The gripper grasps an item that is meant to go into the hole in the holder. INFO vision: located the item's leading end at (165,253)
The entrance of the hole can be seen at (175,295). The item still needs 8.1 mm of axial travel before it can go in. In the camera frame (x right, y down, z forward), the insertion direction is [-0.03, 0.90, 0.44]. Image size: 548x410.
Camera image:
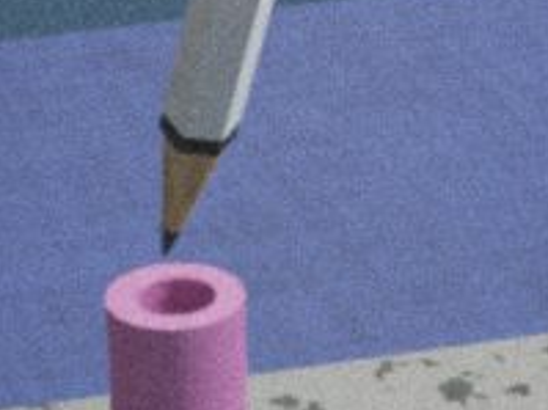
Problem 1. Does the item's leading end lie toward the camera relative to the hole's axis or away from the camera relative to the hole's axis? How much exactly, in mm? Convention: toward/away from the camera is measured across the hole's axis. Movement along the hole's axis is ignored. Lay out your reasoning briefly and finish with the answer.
Leading end at (165,253), hole at (175,295)
Gap along the axis ≈ 8.1 mm
Pushed straight in, it lands at (167,322)
Its miss has a component of 26.6 px toward the camera
Scale that way ≈ 4.56 px/mm
Offset = 26.6 / 4.56 = 5.8 mm
Answer: 5.8 mm toward

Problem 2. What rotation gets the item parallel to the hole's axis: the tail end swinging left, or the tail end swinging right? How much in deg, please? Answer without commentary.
12 deg left

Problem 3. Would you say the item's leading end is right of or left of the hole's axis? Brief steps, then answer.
Leading end at (165,253), hole at (175,295)
Gap along the axis ≈ 8.1 mm
Pushed straight in, it lands at (167,322)
Its miss has a component of 8.6 px left
Scale that way ≈ 9.56 px/mm
Offset = 8.6 / 9.56 = 0.9 mm
Answer: Left

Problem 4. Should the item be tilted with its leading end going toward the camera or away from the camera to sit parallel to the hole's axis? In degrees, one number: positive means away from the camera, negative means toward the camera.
-19

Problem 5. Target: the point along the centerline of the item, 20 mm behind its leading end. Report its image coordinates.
(201,112)

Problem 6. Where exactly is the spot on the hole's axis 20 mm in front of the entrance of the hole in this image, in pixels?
(169,124)

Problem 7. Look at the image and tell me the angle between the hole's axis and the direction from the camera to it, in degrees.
62

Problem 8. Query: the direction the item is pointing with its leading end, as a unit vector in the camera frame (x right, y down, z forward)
[-0.27, 0.70, 0.66]

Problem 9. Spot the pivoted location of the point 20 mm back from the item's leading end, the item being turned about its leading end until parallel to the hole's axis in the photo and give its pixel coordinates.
(158,74)

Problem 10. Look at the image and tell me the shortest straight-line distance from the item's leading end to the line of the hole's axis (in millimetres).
5.9
